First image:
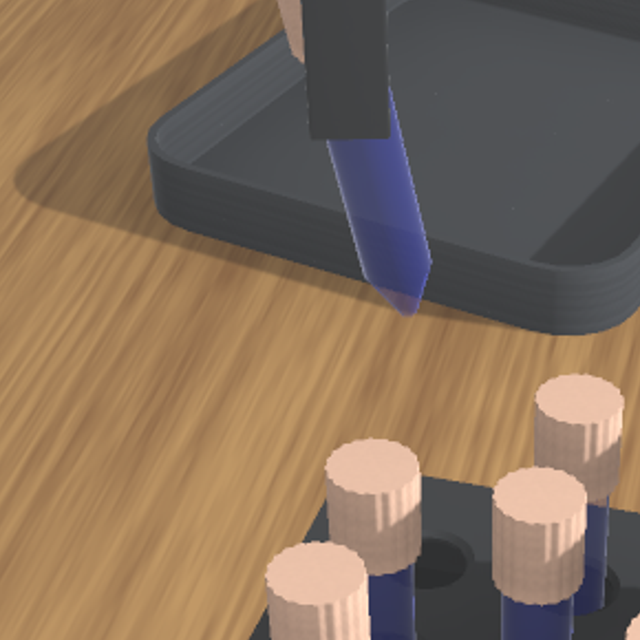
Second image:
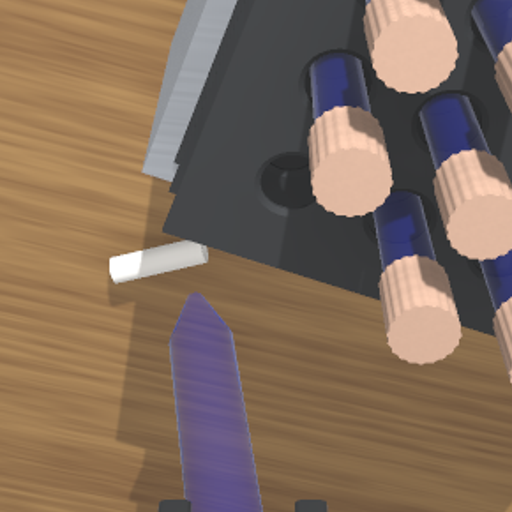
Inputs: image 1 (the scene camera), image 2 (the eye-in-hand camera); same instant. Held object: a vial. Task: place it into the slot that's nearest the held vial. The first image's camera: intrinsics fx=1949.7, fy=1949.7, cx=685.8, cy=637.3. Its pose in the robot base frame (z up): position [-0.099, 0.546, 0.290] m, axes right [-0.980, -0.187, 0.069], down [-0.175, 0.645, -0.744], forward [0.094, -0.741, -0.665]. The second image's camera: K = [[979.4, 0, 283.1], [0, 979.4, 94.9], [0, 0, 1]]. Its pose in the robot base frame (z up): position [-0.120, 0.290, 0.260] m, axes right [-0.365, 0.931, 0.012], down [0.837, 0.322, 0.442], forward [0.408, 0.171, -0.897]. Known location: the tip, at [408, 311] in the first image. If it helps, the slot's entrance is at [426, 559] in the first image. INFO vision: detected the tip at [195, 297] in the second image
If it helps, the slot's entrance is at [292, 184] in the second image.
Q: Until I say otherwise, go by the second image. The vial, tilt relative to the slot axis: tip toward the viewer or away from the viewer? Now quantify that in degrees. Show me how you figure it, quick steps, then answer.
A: Tip at [195, 297]
30 mm back along its center line: [218, 464]
If it were straight, that would be at [179, 440]
The difference has a component of 27.8 px away from the viewer
At about 5.5 px/mm, that's 27.8 / 5.5 = 5.1 mm
Its back end leans asin(5.1 / 30) = 10° that way, so its tip points toward the viewer
Final answer: Toward, 10°

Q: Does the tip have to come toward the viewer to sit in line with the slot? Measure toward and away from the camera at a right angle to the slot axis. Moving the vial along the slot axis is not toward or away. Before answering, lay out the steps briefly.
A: The second image: tip at [195, 297], slot at [292, 184]
The first image: tip at [408, 311], slot at [426, 559]
Let g be the gap along the axis, d the offset away from the second image's camera, and s the offset to the right in the second image
s ≈ -16.1 mm
In the second image it looks 17.4 mm out along the axis: 0.52 g + 0.85 d + 0.07 s = 17.4
In the first image it looks 35.9 mm out along the axis: 0.77 g - 0.02 d - 0.64 s = 35.9
Solving: g = 33.3 mm, d = 1.4 mm
Final answer: Yes

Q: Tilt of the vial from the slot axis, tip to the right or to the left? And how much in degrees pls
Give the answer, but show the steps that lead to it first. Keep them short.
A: Tip at [195, 297]
30 mm back along its center line: [218, 464]
If it were straight, that would be at [179, 440]
The difference has a component of 38.6 px to the right
At about 7.5 px/mm, that's 38.6 / 7.5 = 5.1 mm
Its back end leans asin(5.1 / 30) = 10° that way, so its tip points to the left
Final answer: Left, 10°
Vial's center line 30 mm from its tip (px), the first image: [365, 145]
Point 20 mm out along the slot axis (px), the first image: [423, 451]
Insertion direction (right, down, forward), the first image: [-0.07, 0.74, 0.67]
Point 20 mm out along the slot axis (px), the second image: [294, 245]
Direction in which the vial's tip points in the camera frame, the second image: [-0.17, -0.59, 0.79]
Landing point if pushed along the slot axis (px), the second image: [207, 187]
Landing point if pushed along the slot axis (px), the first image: [414, 493]
